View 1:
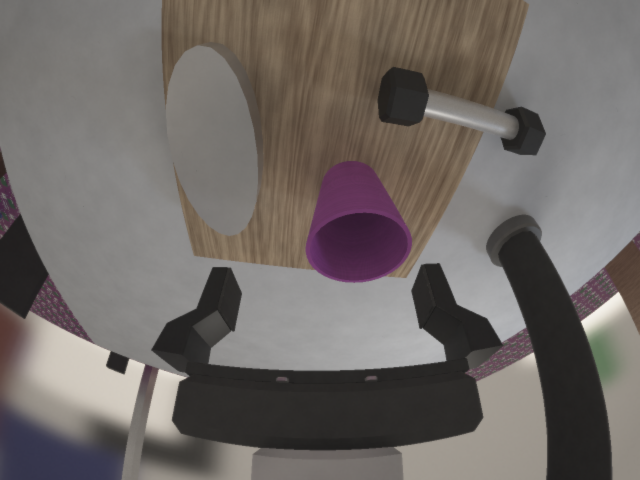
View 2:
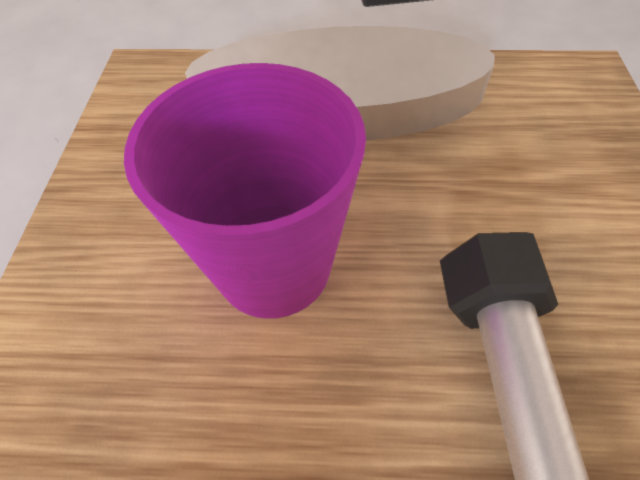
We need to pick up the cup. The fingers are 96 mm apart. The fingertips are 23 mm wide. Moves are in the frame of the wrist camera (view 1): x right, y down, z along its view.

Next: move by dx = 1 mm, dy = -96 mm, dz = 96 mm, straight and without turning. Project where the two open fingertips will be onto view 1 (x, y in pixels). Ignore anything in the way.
(271, 158) and (377, 156)

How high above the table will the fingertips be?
17 mm

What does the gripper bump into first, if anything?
The cup

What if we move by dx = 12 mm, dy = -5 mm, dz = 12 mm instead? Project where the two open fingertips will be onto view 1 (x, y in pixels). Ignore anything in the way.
(263, 268) and (428, 265)

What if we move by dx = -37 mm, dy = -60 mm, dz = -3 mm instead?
(177, 172) and (348, 161)

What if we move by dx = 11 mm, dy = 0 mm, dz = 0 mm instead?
(256, 281) and (434, 277)

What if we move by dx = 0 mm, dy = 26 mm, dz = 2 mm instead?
(240, 325) and (412, 322)

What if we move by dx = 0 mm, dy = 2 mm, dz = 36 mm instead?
(253, 276) and (397, 274)

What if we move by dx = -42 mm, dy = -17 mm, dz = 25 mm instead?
(188, 247) and (334, 244)

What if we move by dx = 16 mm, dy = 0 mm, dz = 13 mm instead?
(269, 278) and (432, 274)

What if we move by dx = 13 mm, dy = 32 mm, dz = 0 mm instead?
(262, 338) and (433, 333)
